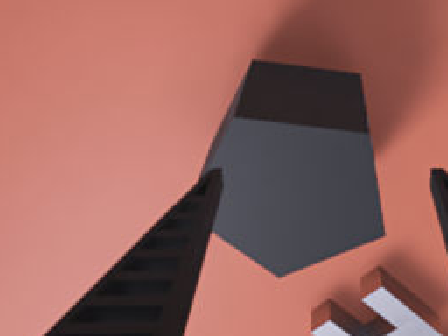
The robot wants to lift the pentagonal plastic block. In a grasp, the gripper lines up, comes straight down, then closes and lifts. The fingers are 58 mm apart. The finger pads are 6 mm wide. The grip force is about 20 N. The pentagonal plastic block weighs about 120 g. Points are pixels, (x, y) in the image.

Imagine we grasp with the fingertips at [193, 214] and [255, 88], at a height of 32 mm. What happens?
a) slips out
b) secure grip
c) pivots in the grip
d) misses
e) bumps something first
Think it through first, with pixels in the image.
Way in: clear.
The fingers overlap it by 9 mm from their tips.
Width at the pads: 47 mm
Once gripped, the pads press on it about 20° from head-on.
Weight: about 120 g
Center of mass: [294, 161], 26 mm horizontally from the middle of where it's gripped
The pads can hold that.
Answer: b
